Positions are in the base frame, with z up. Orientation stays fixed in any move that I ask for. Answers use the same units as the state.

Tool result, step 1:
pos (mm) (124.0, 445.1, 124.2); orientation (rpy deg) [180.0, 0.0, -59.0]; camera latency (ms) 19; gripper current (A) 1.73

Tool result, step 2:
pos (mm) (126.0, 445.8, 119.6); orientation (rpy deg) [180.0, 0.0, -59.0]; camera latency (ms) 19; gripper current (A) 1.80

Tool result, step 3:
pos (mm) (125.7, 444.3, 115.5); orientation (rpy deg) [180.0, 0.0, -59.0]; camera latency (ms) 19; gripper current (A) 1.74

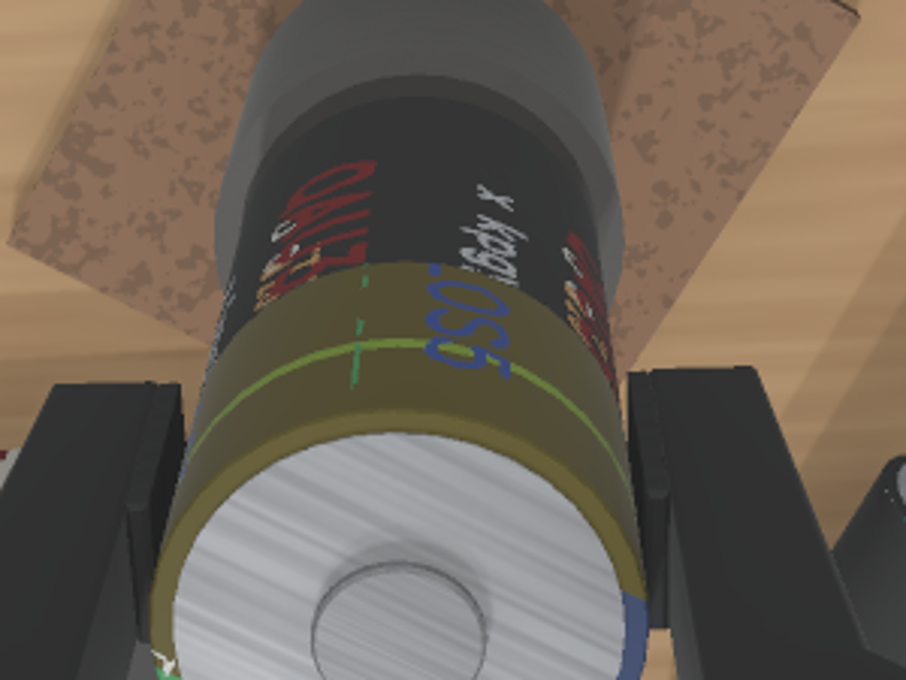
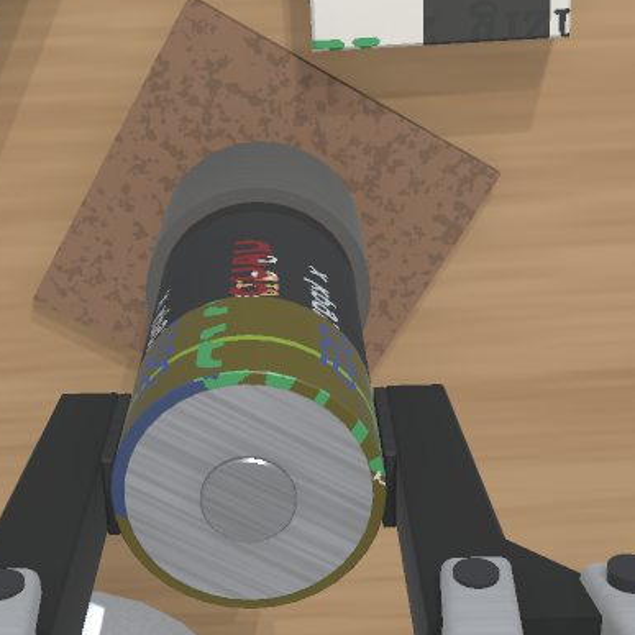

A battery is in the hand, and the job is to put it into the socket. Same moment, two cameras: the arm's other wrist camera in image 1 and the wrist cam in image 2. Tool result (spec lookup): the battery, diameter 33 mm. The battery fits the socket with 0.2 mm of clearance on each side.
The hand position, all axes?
(125.7, 444.3, 115.5)
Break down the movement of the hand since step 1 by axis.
(1.7, -0.8, -8.7)
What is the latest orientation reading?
[180.0, 0.0, -59.0]
